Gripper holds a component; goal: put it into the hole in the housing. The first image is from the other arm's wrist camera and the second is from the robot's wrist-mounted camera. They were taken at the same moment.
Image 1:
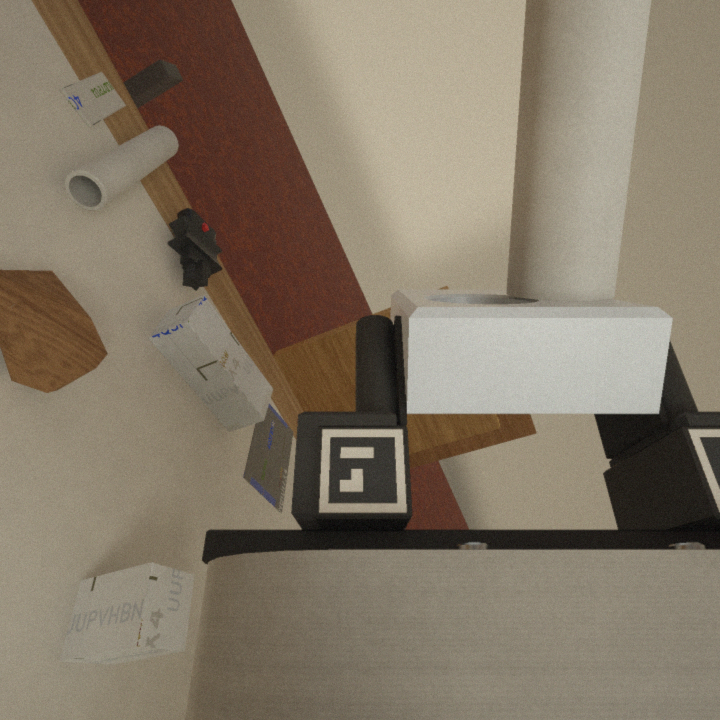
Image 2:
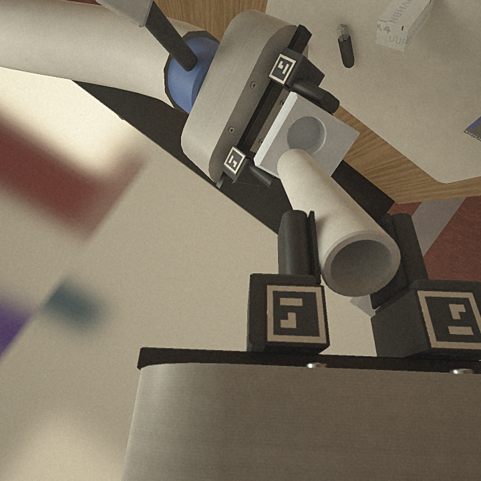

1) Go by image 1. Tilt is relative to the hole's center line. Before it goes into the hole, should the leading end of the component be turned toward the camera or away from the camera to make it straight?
toward
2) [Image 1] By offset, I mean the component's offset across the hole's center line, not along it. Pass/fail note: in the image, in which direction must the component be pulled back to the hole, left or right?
Left
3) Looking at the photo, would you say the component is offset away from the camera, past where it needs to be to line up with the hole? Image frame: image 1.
Yes
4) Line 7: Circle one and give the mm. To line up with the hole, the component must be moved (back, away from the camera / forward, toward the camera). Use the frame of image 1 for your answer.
Forward, toward the camera, 10.3 mm
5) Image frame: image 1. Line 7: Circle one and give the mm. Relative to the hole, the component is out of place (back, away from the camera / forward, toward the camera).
Back, away from the camera, 10.3 mm
